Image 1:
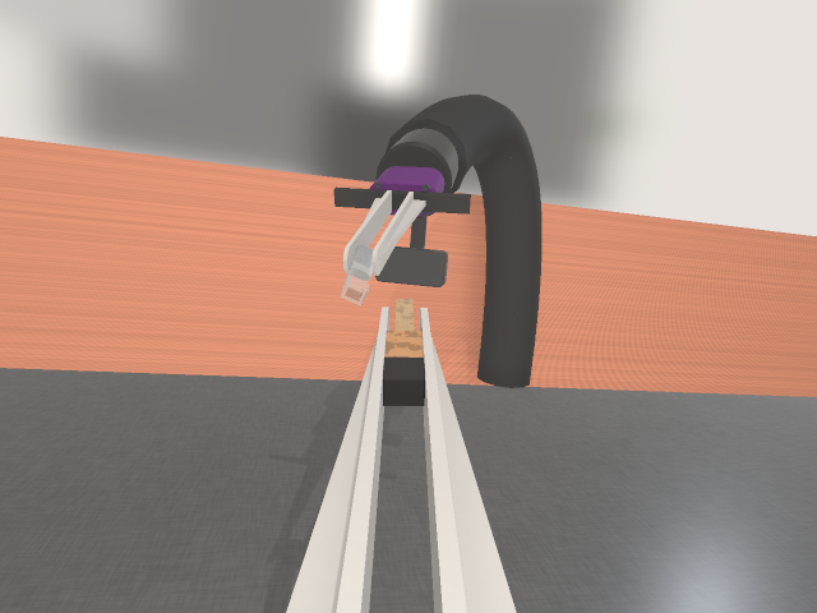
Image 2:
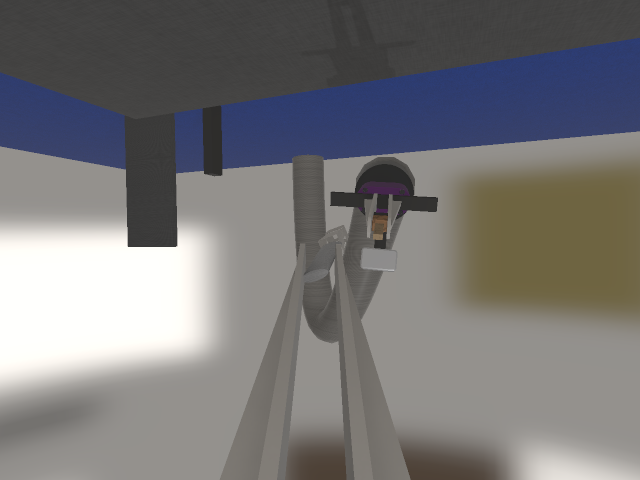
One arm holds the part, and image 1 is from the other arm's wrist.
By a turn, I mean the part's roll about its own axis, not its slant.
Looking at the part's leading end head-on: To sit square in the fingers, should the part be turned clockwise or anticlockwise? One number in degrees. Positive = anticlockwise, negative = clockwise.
24.2

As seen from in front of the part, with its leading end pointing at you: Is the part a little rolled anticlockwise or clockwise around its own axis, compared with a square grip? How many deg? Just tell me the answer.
clockwise, 24.2°

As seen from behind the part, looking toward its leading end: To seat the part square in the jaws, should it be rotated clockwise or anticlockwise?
clockwise

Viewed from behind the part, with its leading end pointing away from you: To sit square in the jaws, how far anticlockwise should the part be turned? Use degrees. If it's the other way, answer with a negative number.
-24.2
